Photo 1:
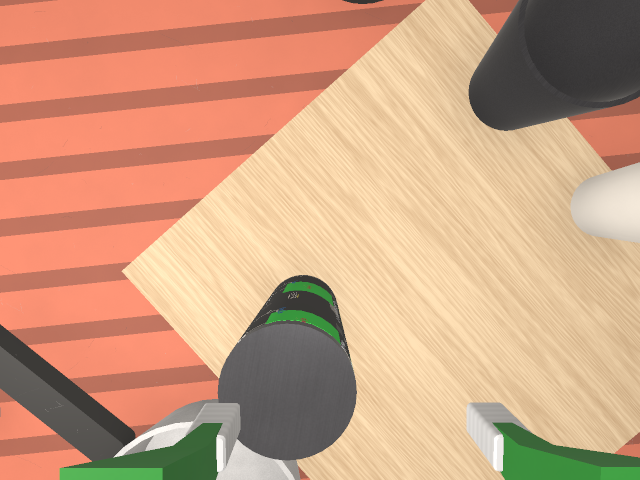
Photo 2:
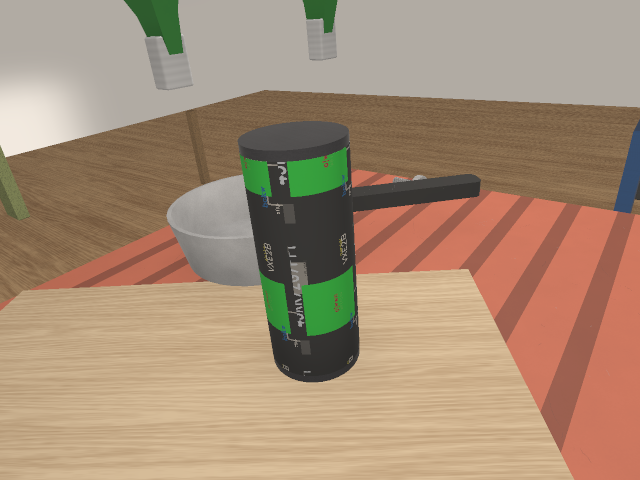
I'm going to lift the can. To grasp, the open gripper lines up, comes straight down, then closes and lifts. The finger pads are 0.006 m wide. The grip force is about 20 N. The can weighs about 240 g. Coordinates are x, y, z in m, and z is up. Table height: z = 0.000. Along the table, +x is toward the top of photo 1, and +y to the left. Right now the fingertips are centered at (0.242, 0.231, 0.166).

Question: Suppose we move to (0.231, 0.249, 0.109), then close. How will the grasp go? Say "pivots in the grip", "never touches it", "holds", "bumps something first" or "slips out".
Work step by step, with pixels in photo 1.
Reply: Open fingertips: (229, 372) and (372, 372)
Their height above the table: 0.109 m
Way in: clear.
The fingers overlap it by 0.025 m from their tips.
Width at the pads: 0.053 m
Once gripped, the pads press on it head-on.
Weight: about 240 g
Center of mass: (297, 336), 0.003 m horizontally from the middle of where it's gripped
The pads can hold that.
Answer: holds
